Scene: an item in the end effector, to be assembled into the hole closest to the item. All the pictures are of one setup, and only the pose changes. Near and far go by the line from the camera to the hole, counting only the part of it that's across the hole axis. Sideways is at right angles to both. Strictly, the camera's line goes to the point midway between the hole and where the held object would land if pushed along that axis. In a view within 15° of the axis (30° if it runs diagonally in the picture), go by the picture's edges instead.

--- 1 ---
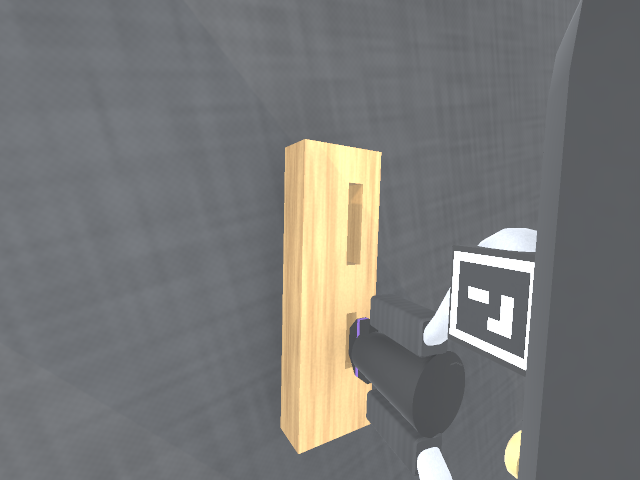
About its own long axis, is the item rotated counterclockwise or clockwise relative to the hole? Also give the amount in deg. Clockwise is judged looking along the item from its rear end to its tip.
0°

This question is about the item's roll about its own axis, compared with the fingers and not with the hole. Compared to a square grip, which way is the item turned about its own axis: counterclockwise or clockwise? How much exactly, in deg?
0°

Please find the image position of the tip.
(351, 340)

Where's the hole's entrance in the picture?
(350, 340)

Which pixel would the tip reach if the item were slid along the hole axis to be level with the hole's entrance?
(350, 340)

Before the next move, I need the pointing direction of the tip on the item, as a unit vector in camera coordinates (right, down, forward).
[-0.51, -0.08, 0.85]

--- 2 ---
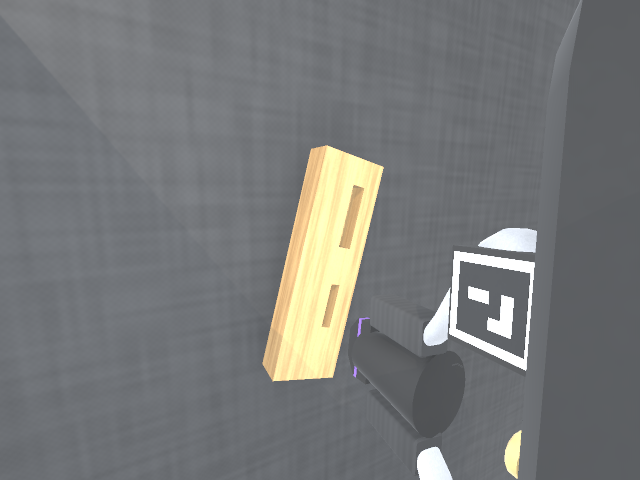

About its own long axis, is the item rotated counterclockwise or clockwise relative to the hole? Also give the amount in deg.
6° counterclockwise

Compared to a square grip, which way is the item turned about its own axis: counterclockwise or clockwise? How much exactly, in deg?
5° clockwise

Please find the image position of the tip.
(351, 340)

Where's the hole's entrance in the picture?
(330, 306)

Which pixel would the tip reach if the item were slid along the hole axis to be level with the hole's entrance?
(313, 310)

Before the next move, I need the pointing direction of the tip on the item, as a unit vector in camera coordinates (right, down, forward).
[-0.51, -0.08, 0.85]

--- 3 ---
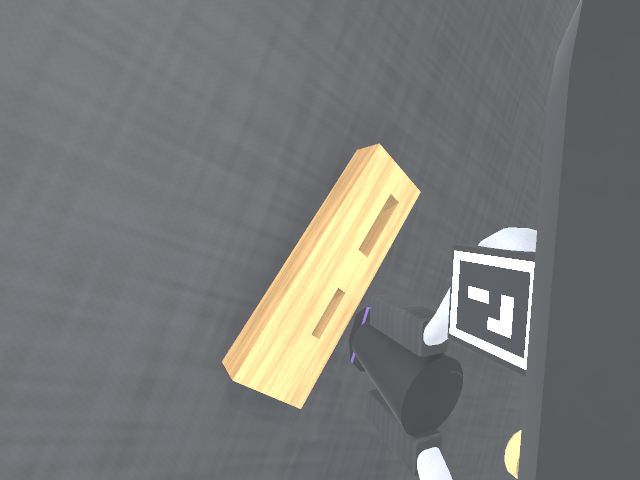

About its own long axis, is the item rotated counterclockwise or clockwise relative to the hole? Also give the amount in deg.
24° counterclockwise

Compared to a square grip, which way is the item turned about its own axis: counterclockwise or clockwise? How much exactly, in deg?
11° clockwise

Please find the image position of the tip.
(354, 326)

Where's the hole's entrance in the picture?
(328, 313)

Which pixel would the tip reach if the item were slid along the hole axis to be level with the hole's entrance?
(336, 317)

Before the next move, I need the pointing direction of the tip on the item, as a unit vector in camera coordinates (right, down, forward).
[-0.43, -0.22, 0.88]

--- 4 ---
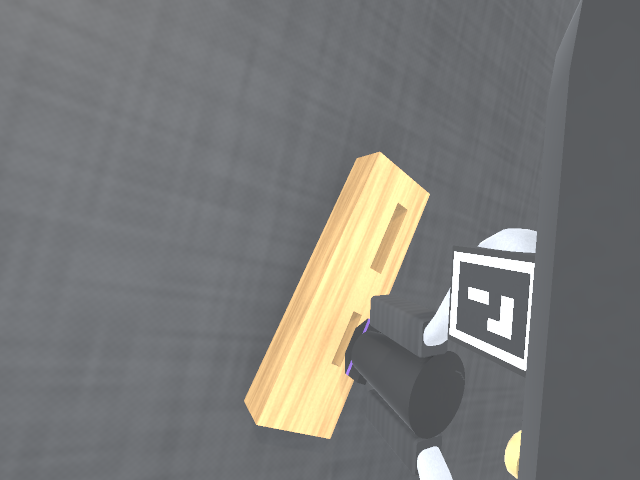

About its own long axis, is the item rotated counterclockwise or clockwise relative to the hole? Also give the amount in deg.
0°

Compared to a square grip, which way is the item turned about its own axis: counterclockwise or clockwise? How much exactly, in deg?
27° clockwise

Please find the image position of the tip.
(351, 341)

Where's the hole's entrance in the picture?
(346, 338)

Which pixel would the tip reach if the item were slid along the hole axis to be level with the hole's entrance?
(347, 338)

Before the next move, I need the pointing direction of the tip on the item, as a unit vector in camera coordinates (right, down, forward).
[-0.49, -0.06, 0.87]

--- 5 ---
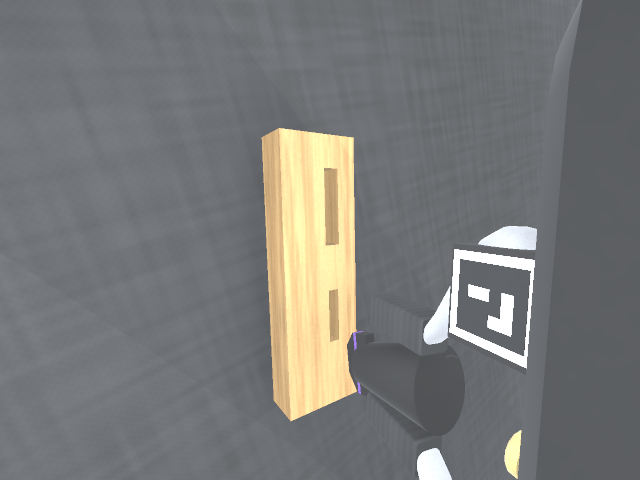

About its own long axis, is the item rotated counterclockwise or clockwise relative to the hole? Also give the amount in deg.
3° clockwise

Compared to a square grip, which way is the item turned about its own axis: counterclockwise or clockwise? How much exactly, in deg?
0°

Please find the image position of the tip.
(350, 357)

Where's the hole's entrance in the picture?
(334, 315)

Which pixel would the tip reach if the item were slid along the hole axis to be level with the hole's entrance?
(332, 346)

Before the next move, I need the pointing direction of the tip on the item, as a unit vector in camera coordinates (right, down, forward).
[-0.53, 0.12, 0.84]

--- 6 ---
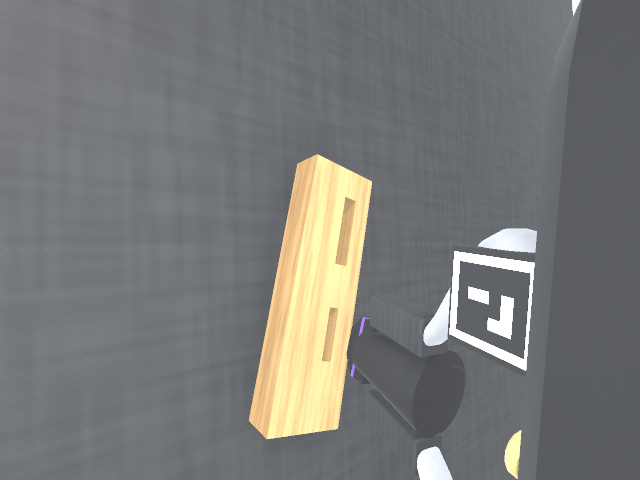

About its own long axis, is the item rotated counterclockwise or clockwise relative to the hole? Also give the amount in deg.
2° counterclockwise

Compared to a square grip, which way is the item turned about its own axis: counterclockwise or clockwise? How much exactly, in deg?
13° clockwise

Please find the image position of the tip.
(351, 340)

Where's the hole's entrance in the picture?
(330, 334)

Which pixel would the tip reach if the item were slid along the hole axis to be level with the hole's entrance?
(330, 334)

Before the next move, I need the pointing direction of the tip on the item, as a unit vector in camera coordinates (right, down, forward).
[-0.51, -0.08, 0.85]
